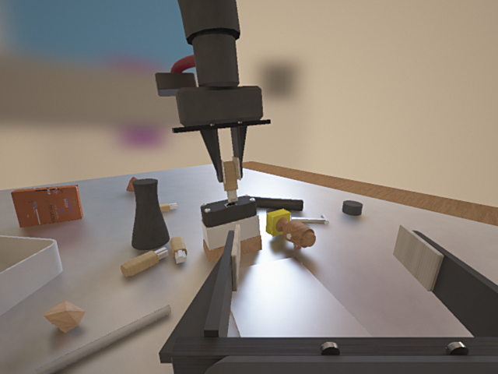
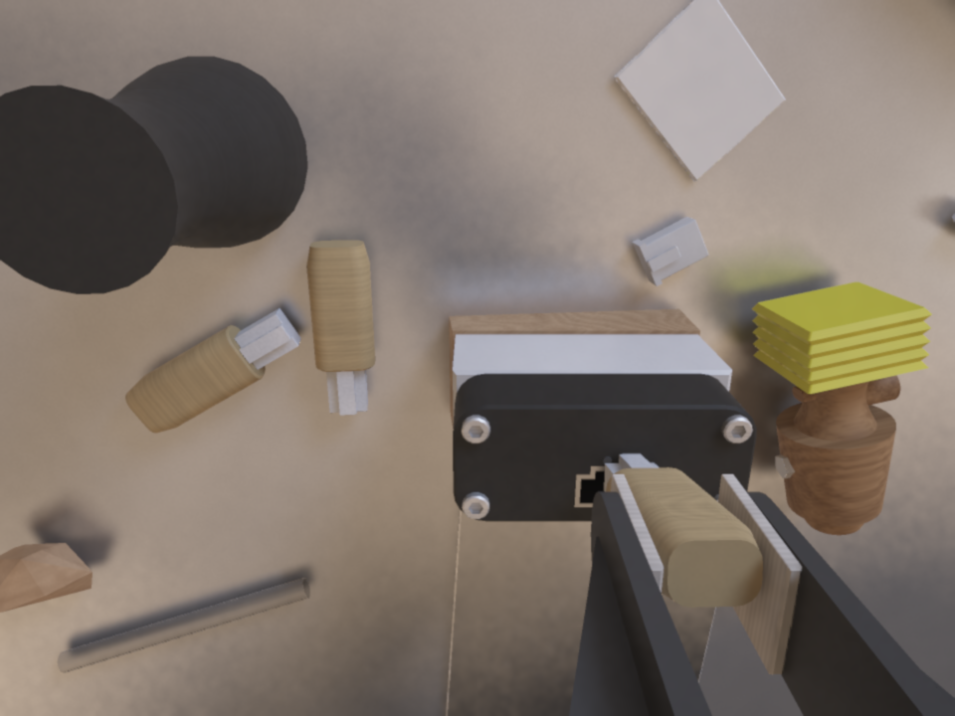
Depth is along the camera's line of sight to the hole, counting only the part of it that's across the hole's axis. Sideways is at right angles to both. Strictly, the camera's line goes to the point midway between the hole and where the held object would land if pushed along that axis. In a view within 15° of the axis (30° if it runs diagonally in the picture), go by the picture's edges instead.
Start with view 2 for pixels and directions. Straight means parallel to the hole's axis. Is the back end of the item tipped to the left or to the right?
right
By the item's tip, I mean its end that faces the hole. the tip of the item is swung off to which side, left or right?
left
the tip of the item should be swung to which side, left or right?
right
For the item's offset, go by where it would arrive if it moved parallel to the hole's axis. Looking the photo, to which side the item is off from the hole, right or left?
Right
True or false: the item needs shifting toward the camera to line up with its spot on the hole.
False
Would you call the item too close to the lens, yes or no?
Yes
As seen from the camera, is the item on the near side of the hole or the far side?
near
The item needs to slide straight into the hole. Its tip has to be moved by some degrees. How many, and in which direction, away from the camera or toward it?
12.0 degrees, toward the camera.
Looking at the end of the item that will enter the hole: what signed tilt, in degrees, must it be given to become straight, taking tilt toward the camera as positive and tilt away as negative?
12.0°
